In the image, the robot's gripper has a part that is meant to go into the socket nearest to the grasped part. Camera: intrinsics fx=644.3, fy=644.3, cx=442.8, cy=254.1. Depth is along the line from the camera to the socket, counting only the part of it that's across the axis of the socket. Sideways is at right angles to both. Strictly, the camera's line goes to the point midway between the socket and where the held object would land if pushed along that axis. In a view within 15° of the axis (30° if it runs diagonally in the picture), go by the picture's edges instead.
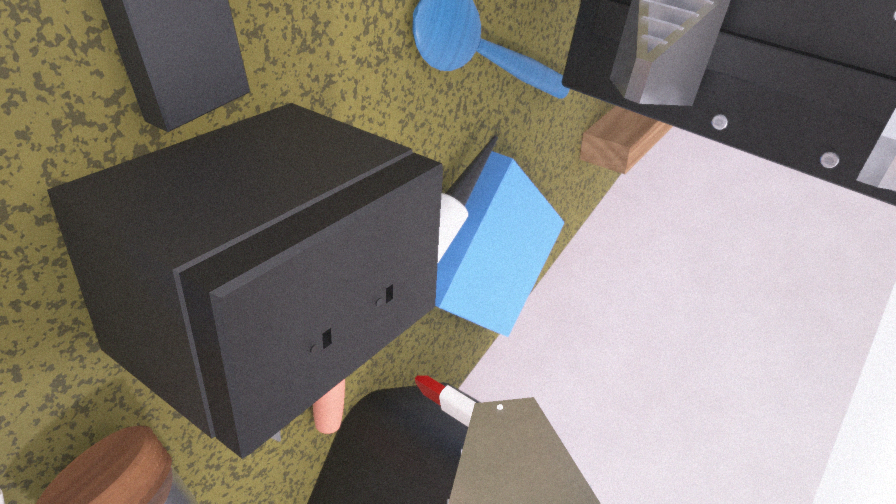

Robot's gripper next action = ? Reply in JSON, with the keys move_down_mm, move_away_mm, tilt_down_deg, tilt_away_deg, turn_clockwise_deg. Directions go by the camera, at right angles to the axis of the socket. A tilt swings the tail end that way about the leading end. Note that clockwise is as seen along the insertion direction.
{"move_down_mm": 2.3, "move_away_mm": 2.5, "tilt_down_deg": -2, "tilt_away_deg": 2, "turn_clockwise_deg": 12}
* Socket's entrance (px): (327, 338)
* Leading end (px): (416, 379)
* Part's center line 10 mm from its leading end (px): (455, 404)
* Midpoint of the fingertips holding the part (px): (505, 420)
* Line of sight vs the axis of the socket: 56°
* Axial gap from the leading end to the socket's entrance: 25.0 mm
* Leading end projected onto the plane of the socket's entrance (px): (327, 326)
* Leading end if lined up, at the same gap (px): (415, 392)
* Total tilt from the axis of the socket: 3°
